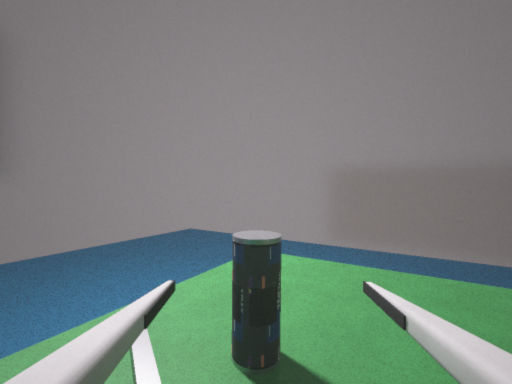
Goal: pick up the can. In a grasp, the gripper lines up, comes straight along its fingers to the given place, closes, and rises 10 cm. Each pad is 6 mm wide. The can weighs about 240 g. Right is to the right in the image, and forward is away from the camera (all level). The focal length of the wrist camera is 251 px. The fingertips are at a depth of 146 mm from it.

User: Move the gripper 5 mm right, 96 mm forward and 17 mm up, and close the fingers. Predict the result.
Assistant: The fingers miss it, and close on air.
